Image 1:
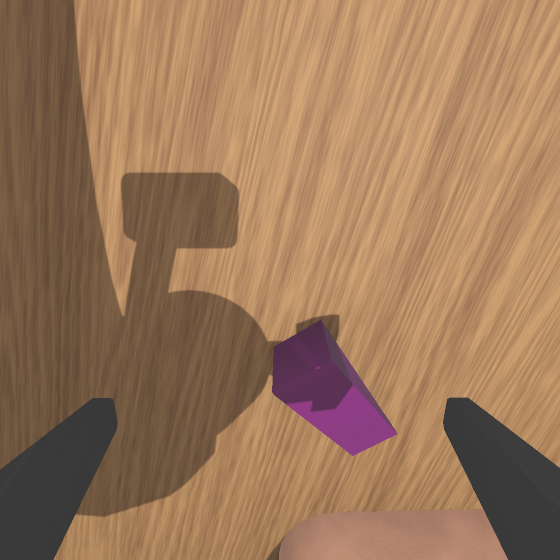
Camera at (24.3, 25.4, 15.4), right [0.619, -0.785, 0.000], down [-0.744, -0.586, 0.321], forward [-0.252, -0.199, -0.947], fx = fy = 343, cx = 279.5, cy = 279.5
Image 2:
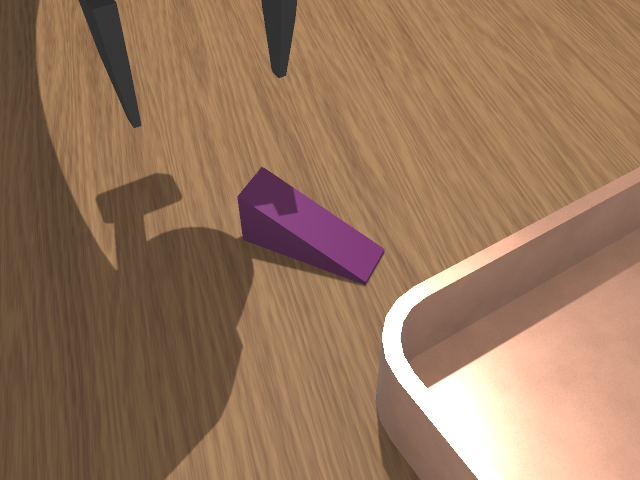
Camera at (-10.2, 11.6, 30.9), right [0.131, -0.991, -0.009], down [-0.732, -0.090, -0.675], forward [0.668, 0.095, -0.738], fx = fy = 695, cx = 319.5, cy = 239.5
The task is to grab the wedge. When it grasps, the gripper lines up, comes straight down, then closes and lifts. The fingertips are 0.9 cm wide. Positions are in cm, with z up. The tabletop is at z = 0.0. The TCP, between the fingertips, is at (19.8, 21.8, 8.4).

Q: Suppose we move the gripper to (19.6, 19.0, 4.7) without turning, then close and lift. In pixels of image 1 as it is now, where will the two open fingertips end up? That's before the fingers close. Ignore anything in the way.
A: (226, 385) and (448, 385)

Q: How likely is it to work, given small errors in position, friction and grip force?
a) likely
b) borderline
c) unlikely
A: c

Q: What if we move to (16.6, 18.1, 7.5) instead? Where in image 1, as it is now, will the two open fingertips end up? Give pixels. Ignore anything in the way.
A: (180, 517) and (436, 516)

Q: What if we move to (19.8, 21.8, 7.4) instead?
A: (132, 386) and (428, 385)
